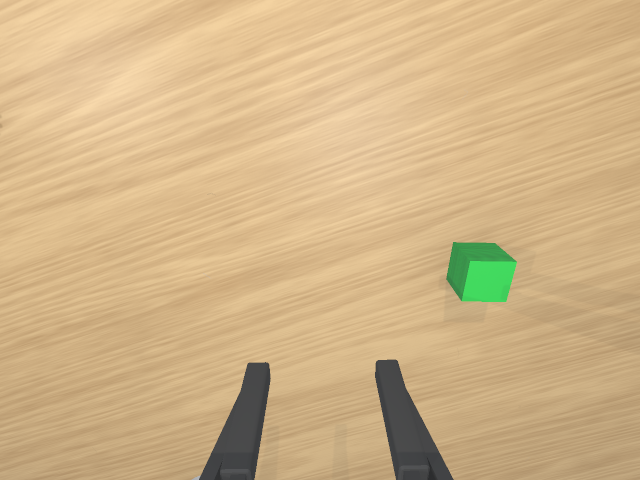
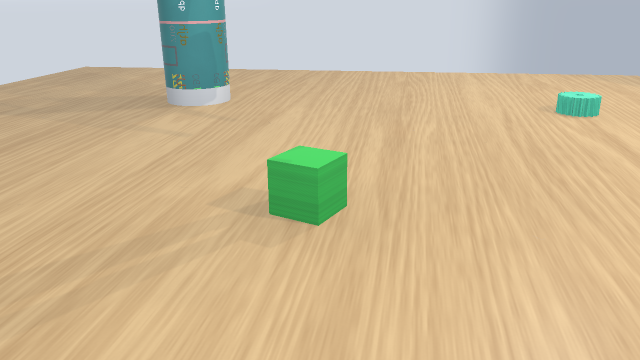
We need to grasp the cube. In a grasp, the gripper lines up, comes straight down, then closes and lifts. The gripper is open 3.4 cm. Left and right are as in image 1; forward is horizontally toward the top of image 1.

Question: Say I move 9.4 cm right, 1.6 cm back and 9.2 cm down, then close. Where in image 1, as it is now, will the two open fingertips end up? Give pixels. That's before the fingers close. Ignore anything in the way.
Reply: (450, 275) and (508, 274)

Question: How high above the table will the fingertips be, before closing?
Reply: 1.6 cm

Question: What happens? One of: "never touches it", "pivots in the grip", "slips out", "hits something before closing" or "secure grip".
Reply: secure grip
